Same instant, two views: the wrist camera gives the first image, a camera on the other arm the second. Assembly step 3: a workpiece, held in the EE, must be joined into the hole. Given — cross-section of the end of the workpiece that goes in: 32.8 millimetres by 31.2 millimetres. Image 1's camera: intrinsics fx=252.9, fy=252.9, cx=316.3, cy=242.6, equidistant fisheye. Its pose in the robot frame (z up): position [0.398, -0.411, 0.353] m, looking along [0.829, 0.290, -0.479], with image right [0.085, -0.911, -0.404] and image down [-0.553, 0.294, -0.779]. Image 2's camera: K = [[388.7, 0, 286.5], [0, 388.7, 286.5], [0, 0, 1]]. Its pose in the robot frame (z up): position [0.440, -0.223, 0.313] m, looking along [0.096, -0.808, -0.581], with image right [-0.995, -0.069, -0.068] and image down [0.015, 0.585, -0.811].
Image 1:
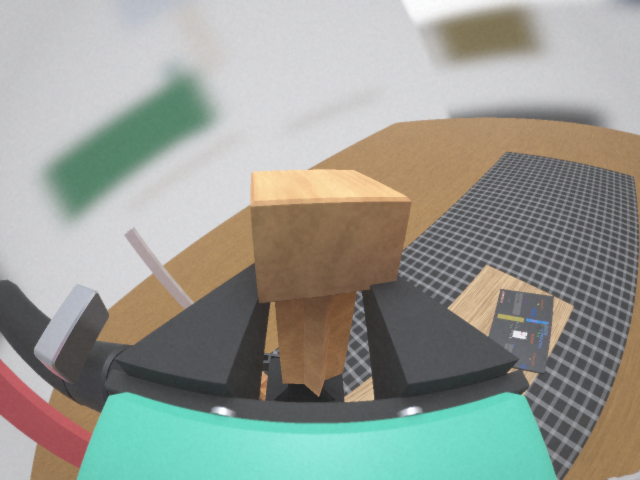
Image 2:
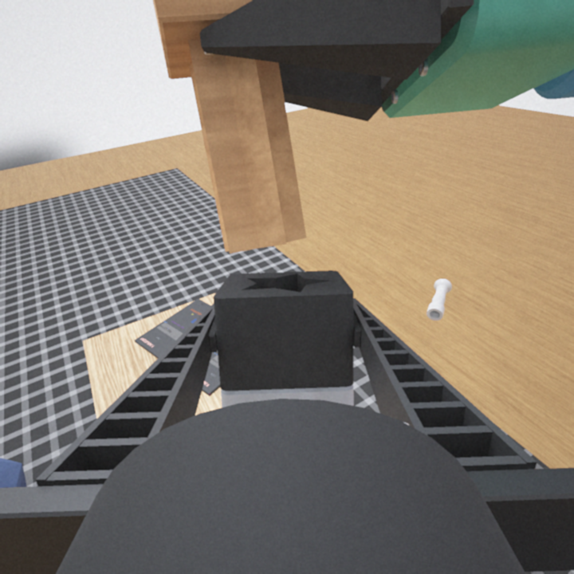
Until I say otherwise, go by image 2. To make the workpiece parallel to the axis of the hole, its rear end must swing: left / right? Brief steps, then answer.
Tip at (263, 245)
50 mm back along its center line: (238, 108)
If it were straight, that would be at (256, 104)
The difference has a component of 18.5 px left
At about 2.8 px/mm, that's 18.5 / 2.8 = 6.6 mm
Its rear end leans asin(6.6 / 50) = 8° that way, so its tip points right
=> right
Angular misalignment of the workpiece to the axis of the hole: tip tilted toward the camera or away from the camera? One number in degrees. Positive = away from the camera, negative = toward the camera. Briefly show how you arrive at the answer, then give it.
If it were straight, the workpiece would be seen about 84° from end-on
It's seen about 87° from end-on
Its rear end leans 87 - 84 = 3° away from the camera, so its tip points toward the camera
=> -3
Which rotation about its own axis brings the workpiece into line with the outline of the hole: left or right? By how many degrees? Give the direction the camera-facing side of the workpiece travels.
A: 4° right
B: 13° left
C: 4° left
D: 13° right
B
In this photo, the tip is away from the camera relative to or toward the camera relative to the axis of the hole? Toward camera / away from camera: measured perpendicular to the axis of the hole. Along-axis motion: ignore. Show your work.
Image 2: tip at (263, 245), hole at (283, 282)
Image 1: tip at (311, 370), hole at (304, 391)
Let g be the gap along the axis, d the offset away from image 2's camera, and s the offset to the right in image 2
s ≈ -7.0 mm
In image 2 it looks 14.2 mm out along the axis: 0.98 g + 0.2 d = 14.2
In image 1 it looks 4.9 mm across the axis (right is positive): 1.0 d - 0.09 s = 4.9
Solving: g = 13.6 mm, d = 4.3 mm
=> away
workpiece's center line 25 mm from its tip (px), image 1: (312, 341)
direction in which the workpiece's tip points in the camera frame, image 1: [-0.03, 0.90, 0.44]
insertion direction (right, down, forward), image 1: [0.01, 0.83, 0.55]
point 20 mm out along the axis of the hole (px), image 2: (281, 229)
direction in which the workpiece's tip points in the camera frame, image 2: [0.17, 0.97, 0.17]
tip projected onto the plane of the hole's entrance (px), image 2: (265, 280)
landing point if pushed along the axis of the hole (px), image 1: (311, 381)
